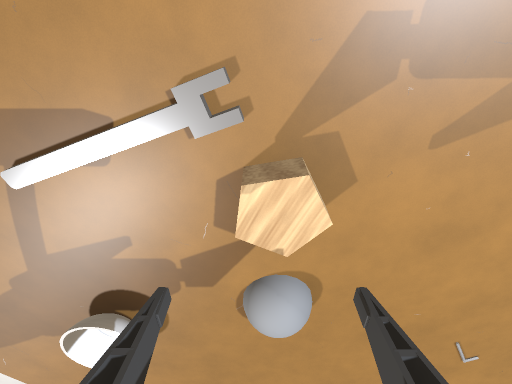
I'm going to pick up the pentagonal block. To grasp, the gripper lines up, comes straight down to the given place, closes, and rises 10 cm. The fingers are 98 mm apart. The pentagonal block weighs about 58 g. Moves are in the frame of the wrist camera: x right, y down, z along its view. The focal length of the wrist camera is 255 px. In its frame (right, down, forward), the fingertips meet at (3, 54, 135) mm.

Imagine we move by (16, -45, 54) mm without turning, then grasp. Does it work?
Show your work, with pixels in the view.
Open fingertips: (215, 203) and (347, 203)
Their height above the table: 14 mm
Way in: clear.
The fingers overlap it by 16 mm from their tips.
Width at the pads: 65 mm
Once gripped, the pads press on it about 20° from head-on.
Weight: about 58 g
Center of mass: (279, 206), 2 mm horizontally from the middle of where it's gripped
The pads can hold that.
Answer: Yes
